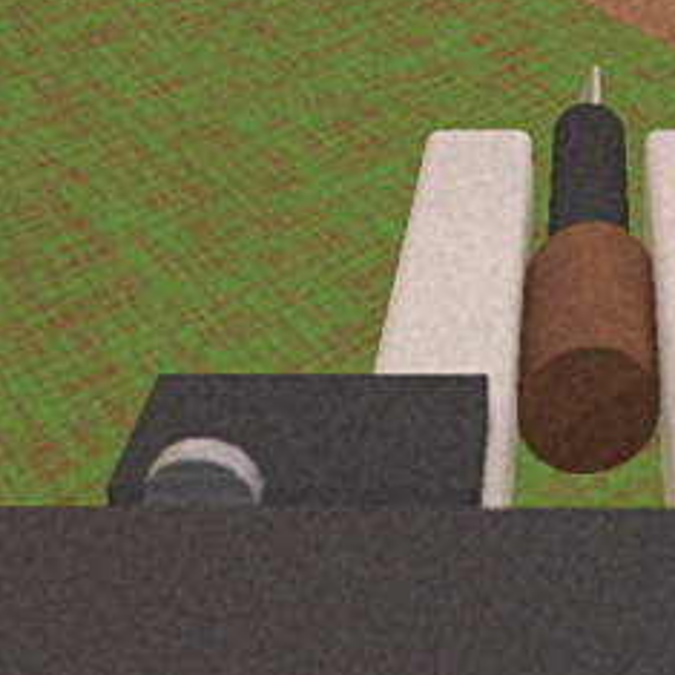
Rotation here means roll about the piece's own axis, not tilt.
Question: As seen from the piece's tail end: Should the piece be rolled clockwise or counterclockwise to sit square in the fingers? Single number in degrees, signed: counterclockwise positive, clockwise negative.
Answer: 24
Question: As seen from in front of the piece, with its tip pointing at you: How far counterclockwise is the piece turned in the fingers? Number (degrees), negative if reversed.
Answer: 24
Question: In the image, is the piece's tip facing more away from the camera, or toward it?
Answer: Away
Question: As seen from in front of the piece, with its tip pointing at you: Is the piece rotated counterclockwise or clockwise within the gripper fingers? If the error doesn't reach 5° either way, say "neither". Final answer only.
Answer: Counterclockwise
